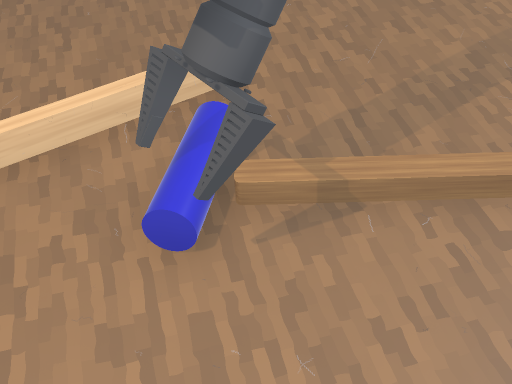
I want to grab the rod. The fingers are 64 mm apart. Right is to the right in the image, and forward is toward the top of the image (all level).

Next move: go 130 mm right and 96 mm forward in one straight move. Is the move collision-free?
Yes
